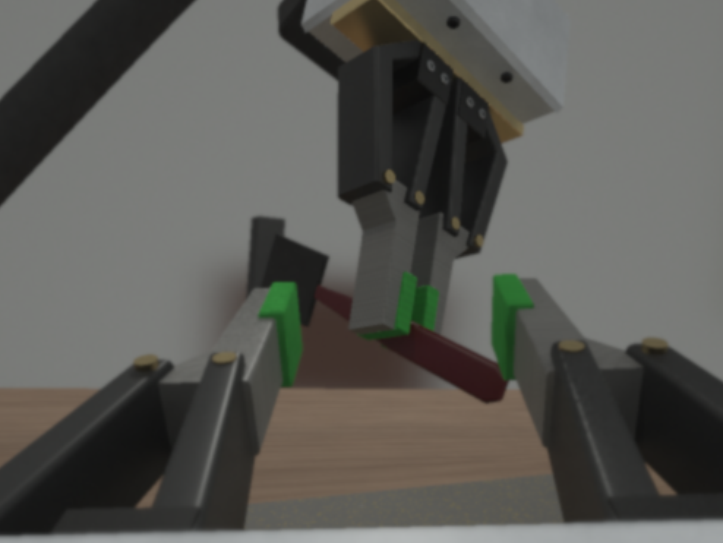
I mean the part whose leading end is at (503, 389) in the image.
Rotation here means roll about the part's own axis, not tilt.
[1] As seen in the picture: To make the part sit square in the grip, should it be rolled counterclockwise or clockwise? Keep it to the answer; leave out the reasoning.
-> Clockwise
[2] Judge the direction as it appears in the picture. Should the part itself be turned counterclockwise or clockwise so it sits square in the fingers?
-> Clockwise
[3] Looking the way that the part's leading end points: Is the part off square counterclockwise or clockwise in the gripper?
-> Clockwise
